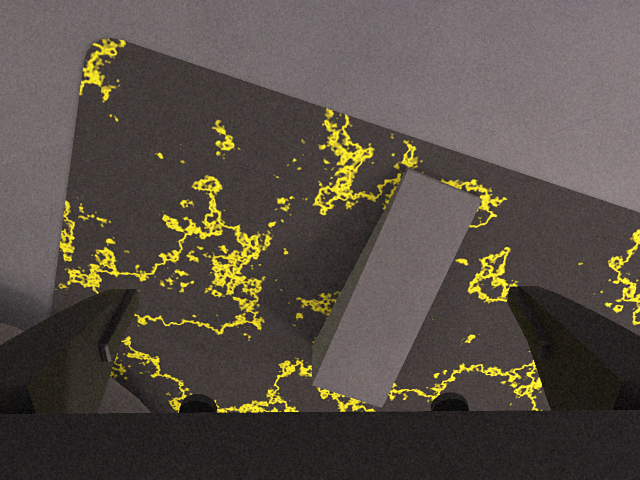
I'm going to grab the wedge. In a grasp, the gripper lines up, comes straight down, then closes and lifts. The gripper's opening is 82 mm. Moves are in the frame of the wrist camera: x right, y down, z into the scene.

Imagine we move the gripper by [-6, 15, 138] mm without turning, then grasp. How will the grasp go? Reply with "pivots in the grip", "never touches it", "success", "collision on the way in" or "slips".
collision on the way in

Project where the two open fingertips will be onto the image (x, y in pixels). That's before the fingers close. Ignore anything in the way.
[220, 299] and [395, 298]

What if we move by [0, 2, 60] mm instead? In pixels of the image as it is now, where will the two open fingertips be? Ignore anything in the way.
[197, 284] and [446, 282]

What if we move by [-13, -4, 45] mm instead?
[144, 268] and [415, 266]

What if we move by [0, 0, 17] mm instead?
[160, 289] and [484, 287]

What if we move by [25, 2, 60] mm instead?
[272, 285] and [521, 283]
